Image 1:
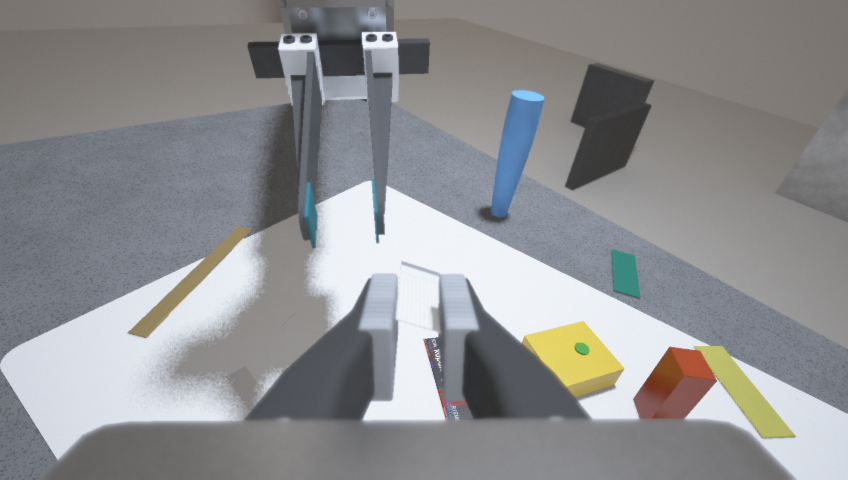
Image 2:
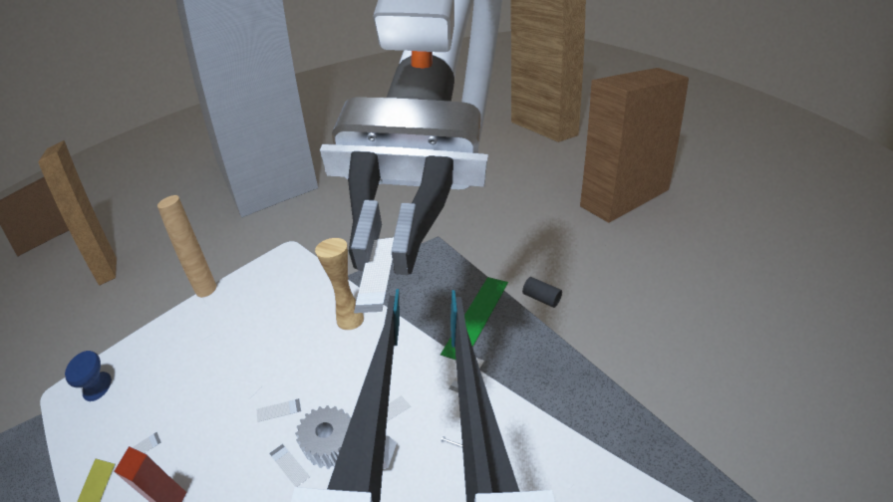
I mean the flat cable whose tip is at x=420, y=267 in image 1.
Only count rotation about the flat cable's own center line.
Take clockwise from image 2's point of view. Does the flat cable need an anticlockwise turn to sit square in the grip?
no
